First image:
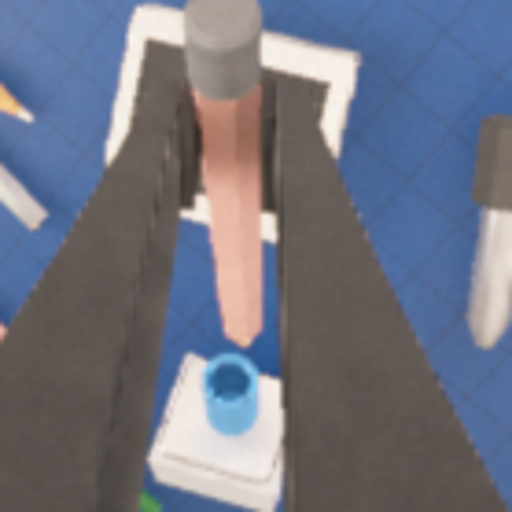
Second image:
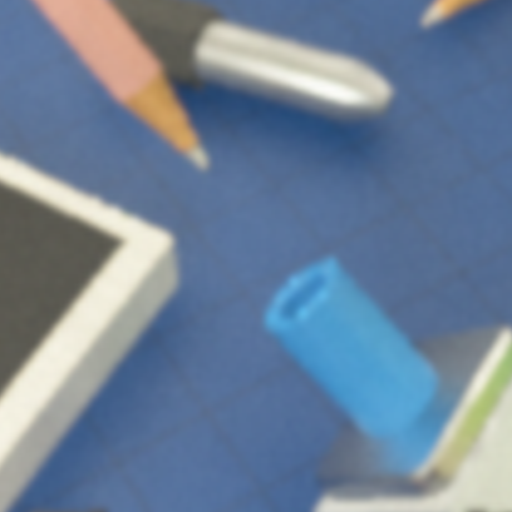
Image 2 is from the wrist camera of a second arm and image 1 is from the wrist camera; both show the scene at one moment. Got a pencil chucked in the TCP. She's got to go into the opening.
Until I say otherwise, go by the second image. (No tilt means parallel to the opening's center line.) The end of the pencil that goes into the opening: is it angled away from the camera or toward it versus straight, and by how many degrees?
Away from the camera, 4.1°
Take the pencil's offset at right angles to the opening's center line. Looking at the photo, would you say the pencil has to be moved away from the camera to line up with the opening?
No
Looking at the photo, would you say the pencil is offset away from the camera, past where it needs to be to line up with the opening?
Yes
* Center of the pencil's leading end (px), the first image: (243, 345)
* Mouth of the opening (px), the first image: (229, 380)
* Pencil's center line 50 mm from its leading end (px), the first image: (239, 276)
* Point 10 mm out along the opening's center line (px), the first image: (228, 367)
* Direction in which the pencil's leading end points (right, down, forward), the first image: [0.01, 0.56, 0.83]
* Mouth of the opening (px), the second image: (299, 294)
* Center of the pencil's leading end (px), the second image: (207, 167)
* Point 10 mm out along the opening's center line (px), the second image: (261, 253)
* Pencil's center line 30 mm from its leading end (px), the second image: (96, 32)
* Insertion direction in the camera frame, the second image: [0.64, 0.63, 0.44]
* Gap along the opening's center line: 26.8 mm
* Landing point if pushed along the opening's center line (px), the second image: (309, 277)
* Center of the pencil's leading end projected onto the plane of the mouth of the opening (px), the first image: (245, 381)
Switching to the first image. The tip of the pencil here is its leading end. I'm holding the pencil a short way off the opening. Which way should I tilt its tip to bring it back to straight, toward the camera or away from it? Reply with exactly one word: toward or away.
toward
